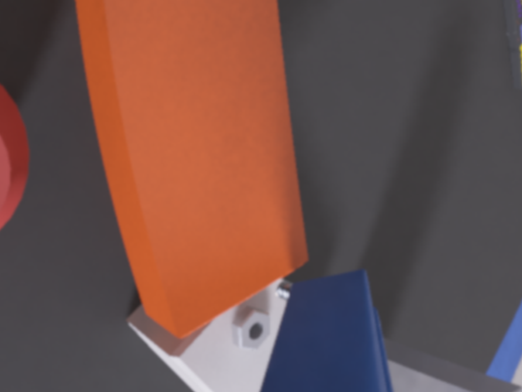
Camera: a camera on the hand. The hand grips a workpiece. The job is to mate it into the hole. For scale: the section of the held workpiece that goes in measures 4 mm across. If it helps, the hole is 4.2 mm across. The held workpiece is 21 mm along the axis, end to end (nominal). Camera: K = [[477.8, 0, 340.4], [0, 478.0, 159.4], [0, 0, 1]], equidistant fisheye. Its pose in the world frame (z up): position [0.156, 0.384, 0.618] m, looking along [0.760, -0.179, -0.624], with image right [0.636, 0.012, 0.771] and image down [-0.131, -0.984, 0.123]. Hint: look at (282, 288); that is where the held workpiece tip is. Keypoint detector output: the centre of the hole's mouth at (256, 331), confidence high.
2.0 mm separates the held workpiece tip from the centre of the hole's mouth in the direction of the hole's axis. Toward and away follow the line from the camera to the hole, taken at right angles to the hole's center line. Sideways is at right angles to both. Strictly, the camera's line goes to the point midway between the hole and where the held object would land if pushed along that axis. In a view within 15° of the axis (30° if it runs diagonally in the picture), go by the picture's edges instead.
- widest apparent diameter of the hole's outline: 19 px
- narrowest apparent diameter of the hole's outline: 13 px
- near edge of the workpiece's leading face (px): (276, 285)
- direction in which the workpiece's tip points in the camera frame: [-0.77, -0.13, 0.62]
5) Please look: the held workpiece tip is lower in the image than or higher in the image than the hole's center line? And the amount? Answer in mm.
10.8 mm higher
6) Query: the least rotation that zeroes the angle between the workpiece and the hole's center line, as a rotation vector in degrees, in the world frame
[-1, 0, 0]
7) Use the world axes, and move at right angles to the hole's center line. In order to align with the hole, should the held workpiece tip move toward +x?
no
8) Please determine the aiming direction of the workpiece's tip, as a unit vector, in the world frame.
[0.00, 0.01, -1.00]
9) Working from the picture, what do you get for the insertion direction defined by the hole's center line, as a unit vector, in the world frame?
[0.00, 0.00, -1.00]
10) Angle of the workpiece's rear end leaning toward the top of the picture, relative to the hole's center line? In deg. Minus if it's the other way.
0
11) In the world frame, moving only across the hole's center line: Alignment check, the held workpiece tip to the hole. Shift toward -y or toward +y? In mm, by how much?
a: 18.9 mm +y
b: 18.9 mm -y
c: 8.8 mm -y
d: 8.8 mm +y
c
